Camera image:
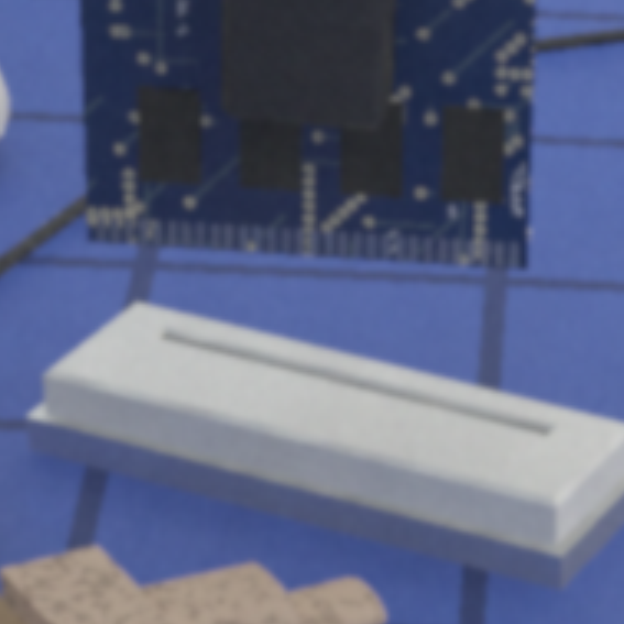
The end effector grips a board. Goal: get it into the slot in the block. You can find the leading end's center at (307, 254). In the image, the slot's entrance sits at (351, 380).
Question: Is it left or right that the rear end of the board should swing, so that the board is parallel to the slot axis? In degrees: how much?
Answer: 0 deg

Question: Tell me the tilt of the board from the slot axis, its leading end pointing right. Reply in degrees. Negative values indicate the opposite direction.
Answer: 0

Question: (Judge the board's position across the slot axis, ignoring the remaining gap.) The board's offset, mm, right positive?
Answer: -6 mm

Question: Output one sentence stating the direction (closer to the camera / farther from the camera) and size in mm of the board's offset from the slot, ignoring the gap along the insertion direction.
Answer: The board is 4 mm closer to the camera.

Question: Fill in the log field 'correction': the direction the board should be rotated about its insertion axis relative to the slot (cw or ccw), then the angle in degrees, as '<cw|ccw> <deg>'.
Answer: cw 21

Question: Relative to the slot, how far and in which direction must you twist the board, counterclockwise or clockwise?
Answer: Twist it 21° clockwise.

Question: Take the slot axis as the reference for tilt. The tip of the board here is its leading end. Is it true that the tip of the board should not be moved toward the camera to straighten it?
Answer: Yes

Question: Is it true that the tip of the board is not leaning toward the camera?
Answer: No

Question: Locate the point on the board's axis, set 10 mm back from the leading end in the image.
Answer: (307, 187)

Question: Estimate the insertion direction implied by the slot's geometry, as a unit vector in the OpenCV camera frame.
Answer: [-0.05, 0.80, 0.60]

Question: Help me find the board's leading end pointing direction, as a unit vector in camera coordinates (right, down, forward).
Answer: [-0.05, 0.82, 0.58]

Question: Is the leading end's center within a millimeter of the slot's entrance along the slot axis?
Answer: no

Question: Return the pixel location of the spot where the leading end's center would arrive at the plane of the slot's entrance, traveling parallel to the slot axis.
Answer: (308, 393)

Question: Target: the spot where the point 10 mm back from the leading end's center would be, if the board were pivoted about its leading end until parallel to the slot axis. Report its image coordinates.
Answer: (307, 188)
